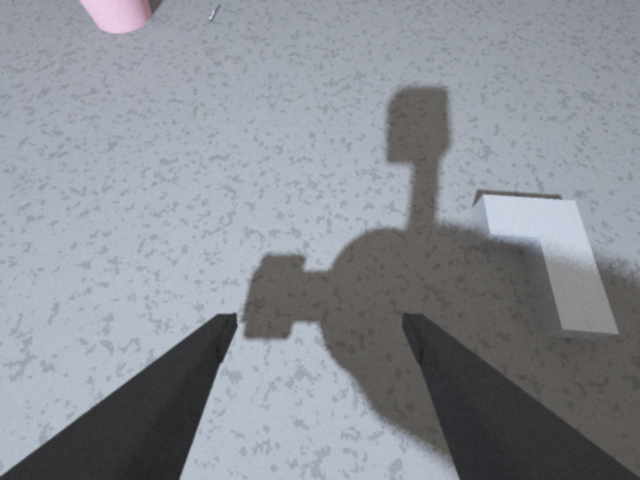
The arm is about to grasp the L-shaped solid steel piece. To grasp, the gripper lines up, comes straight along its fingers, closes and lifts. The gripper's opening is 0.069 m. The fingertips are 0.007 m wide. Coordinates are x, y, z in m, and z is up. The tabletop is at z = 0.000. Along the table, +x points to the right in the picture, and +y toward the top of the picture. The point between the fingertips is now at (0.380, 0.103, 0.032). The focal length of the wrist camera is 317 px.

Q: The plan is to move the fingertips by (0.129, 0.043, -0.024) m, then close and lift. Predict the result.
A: It's held firmly, and lifts cleanly.

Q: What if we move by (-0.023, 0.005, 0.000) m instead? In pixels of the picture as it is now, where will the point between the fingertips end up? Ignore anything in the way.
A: (266, 308)

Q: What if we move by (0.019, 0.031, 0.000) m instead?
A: (360, 251)

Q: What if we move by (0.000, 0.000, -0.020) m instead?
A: (319, 328)

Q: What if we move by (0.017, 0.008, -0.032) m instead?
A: (352, 318)
